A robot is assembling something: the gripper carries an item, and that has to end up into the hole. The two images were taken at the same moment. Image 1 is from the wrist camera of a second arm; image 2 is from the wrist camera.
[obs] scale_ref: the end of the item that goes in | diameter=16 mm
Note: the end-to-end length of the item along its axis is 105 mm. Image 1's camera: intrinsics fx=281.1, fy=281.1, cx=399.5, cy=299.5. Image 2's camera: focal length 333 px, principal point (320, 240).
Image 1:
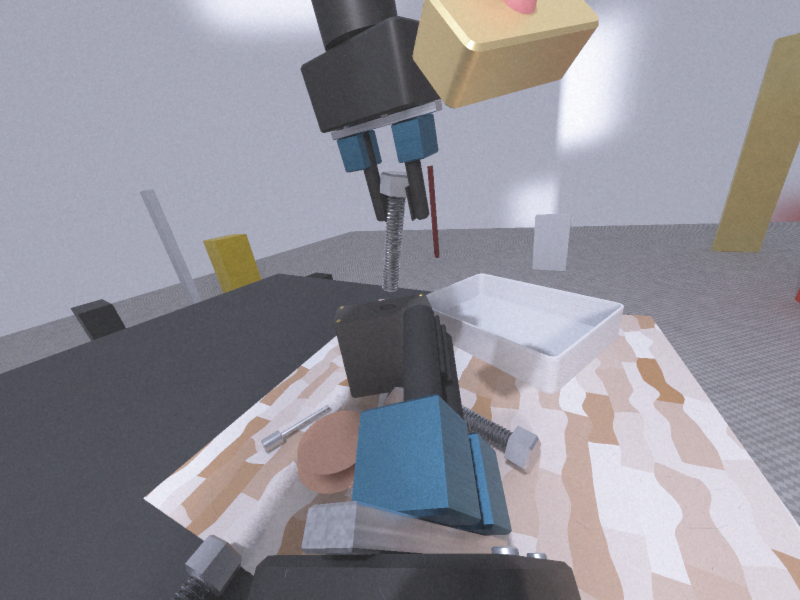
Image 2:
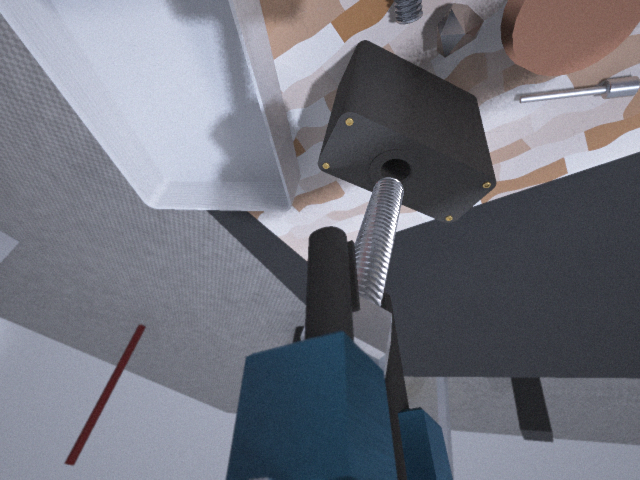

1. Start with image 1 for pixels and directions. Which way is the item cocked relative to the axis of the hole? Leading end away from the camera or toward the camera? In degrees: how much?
Away, 9 degrees

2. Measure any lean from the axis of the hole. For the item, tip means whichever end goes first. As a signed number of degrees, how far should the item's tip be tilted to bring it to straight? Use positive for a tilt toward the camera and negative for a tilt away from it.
+9°

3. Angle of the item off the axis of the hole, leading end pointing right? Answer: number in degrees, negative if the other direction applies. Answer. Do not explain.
-11

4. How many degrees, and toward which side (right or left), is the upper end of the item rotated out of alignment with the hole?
11° to the right

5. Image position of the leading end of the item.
(389, 288)

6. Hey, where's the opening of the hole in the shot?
(387, 306)

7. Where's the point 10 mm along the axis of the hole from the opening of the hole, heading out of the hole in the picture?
(386, 297)

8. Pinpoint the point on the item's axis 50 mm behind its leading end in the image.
(393, 239)

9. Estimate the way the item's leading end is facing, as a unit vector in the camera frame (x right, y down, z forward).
[-0.09, 0.86, 0.50]

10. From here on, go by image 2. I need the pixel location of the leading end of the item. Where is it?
(388, 189)

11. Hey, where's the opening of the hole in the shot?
(395, 172)

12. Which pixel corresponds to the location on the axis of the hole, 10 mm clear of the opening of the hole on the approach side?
(394, 183)

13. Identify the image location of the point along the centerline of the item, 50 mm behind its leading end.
(373, 248)

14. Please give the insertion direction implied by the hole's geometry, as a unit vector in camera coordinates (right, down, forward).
[0.17, -0.77, 0.61]

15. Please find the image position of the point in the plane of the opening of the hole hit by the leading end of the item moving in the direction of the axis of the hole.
(390, 166)

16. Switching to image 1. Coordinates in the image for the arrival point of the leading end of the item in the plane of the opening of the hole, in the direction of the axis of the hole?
(392, 306)

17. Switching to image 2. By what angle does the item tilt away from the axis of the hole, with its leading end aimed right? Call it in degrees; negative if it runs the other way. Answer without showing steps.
6

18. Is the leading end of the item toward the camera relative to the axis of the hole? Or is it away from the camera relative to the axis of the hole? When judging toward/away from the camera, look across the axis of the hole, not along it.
Toward

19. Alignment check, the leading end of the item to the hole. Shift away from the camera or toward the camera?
Away
